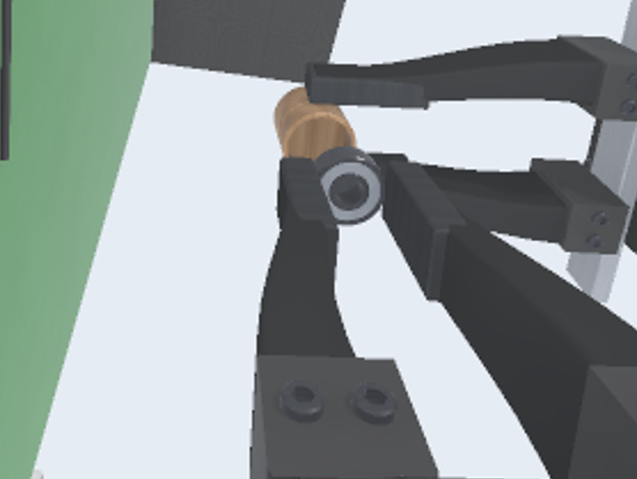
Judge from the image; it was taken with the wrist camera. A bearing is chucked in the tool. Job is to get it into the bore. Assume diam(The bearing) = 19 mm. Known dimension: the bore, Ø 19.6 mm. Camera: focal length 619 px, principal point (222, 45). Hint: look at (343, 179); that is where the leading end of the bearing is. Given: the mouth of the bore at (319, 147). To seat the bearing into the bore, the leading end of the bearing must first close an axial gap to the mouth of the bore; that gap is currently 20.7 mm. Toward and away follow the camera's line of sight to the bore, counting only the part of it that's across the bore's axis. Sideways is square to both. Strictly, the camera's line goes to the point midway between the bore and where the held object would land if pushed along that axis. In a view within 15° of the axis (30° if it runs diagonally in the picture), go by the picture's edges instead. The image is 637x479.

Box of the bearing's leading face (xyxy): [307, 146, 378, 212]
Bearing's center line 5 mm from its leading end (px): (347, 187)
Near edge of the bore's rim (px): (307, 120)
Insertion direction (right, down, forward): [-0.04, -0.30, 0.95]
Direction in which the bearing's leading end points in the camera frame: [-0.01, -0.21, 0.98]
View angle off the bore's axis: 29°
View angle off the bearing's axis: 26°
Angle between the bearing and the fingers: 0°
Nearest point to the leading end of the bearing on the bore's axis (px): (334, 182)
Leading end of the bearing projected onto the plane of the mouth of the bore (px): (327, 144)
